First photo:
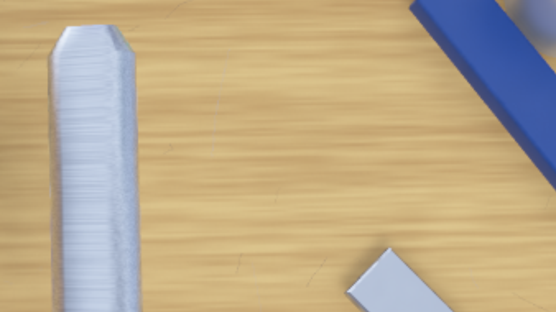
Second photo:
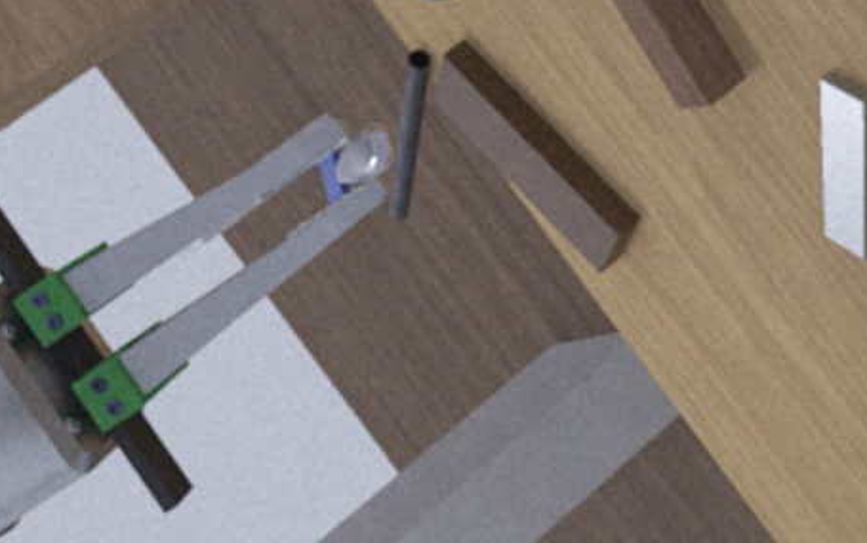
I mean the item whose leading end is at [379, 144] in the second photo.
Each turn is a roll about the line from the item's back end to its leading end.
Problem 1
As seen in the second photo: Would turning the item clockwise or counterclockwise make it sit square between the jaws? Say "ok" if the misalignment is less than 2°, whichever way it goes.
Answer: counterclockwise
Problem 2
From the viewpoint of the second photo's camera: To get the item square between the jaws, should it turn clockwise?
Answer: no
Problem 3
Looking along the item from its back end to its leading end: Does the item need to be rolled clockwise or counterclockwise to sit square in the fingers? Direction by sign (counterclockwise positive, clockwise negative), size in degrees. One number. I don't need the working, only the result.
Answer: -20
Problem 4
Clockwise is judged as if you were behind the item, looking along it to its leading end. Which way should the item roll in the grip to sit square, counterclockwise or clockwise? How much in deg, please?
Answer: clockwise, 20°
